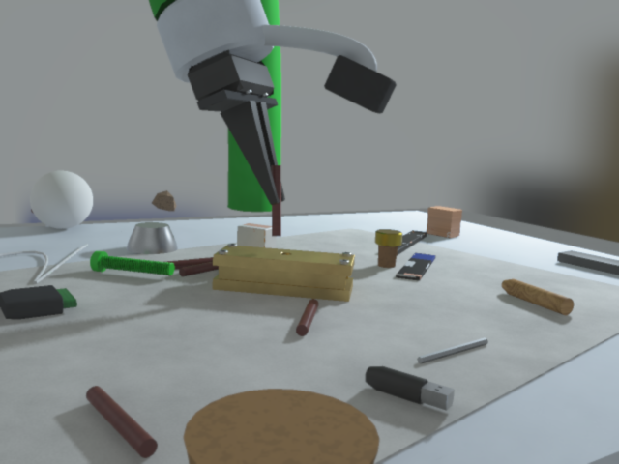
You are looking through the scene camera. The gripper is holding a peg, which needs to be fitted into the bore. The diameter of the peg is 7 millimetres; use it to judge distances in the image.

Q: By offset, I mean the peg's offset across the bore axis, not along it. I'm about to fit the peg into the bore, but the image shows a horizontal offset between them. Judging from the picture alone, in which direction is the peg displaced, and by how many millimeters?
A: Left, 7.8 mm.

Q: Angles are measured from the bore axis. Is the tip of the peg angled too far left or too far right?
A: Too far right

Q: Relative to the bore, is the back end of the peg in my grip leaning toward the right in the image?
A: No

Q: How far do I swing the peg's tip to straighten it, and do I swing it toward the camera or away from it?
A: 8°, away from the camera
